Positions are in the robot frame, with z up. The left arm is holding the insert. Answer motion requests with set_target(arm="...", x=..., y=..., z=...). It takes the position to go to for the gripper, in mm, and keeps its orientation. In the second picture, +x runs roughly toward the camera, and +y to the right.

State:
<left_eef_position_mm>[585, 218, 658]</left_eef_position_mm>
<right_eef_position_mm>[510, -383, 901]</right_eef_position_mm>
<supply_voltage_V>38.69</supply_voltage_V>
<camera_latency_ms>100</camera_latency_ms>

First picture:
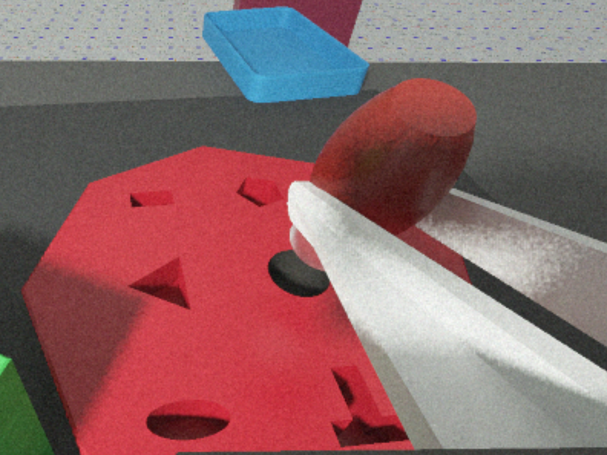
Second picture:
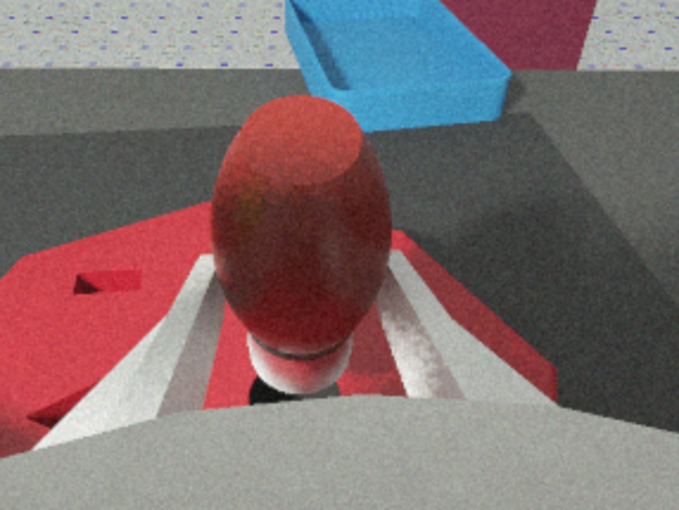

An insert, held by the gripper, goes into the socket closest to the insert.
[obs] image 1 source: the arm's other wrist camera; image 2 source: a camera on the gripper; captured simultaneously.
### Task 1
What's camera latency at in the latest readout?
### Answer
100 ms

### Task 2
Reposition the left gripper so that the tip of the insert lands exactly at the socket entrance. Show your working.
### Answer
Now at [585, 218, 658]
Move by [-5, -2, -25]
x: 585 - 5 = 580
y: 218 - 2 = 216
z: 658 - 25 = 633
=> set_target(arm="left", x=580, y=216, z=633)
